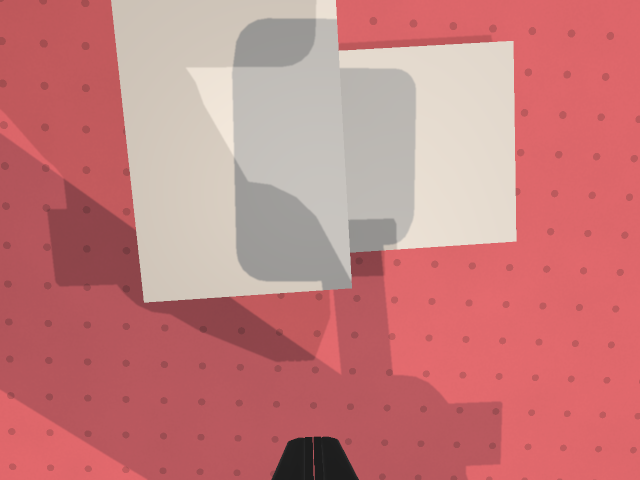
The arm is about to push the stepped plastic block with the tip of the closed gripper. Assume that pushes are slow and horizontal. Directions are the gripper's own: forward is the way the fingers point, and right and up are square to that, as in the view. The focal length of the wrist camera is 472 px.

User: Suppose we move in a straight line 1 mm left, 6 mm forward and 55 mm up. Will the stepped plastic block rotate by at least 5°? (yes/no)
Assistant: no

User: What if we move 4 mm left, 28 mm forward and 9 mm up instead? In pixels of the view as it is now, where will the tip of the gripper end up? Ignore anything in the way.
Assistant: (299, 359)

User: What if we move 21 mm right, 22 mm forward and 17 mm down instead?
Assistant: (381, 442)
